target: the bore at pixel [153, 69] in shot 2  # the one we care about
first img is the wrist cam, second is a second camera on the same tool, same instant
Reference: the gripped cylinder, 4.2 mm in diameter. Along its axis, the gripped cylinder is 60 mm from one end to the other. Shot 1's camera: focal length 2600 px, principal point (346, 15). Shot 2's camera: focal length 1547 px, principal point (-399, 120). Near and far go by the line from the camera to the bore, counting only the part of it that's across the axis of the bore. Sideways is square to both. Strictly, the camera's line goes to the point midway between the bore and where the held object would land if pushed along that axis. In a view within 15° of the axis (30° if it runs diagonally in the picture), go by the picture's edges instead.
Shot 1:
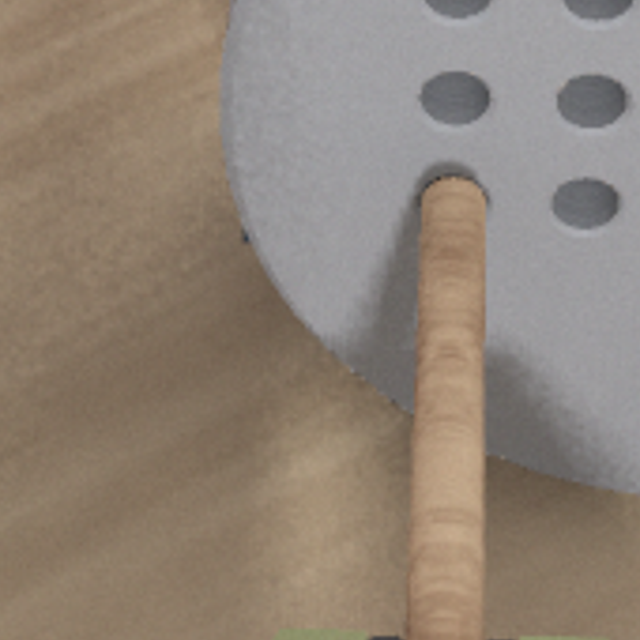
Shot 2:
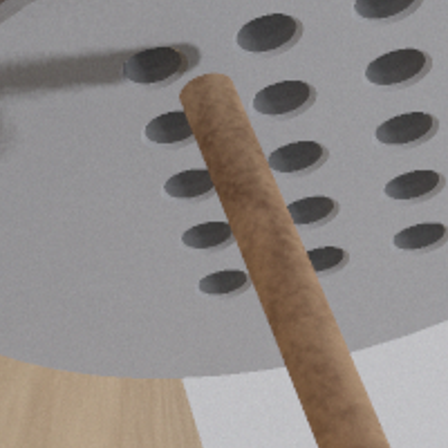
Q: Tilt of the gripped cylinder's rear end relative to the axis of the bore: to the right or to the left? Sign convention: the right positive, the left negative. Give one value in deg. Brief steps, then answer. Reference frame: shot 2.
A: Tip at (205, 88)
30 mm back along its center line: (340, 414)
If it were straight, that would be at (313, 421)
The difference has a component of 28.0 px to the right
At about 15.75 px/mm, that's 28.0 / 15.75 = 1.8 mm
Its rear end leans asin(1.8 / 30) = 3° that way, so its tip points to the left
Answer: 3
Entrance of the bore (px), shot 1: (453, 204)
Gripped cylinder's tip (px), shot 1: (453, 200)
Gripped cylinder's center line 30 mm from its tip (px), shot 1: (446, 525)
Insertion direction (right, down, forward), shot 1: [0.05, -0.61, 0.79]
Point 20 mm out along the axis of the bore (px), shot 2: (213, 270)
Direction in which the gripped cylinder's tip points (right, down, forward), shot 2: [-0.05, -0.76, 0.65]
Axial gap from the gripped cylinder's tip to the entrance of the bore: 3.4 mm
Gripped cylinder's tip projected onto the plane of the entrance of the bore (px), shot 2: (195, 57)
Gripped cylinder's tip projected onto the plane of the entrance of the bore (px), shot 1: (454, 167)
